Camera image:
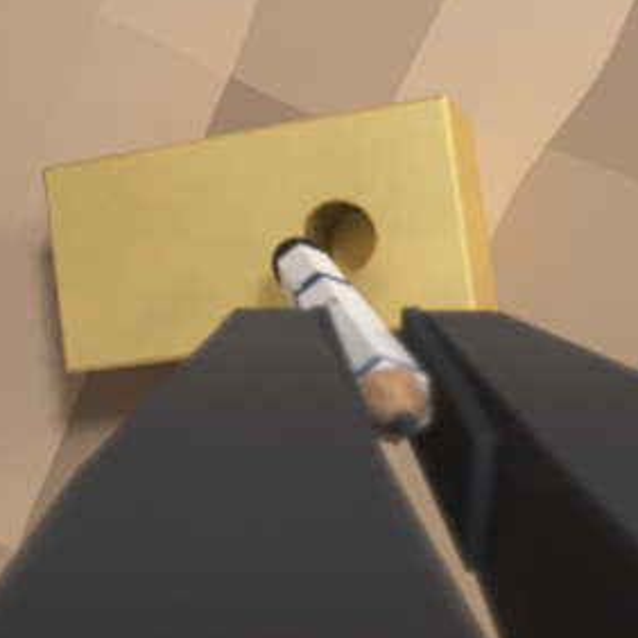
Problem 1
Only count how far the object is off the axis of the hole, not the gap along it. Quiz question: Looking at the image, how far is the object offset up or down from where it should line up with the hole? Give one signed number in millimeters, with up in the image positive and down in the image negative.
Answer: -5 mm
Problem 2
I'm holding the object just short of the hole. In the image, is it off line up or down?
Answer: down
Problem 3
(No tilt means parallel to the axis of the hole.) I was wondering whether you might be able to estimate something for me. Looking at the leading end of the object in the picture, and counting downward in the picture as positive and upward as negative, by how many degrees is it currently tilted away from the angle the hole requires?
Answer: -10°
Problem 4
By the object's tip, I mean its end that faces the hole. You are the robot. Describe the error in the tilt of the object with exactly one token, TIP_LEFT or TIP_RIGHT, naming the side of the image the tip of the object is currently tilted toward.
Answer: TIP_LEFT
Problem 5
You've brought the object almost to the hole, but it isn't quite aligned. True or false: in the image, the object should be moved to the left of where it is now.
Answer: False
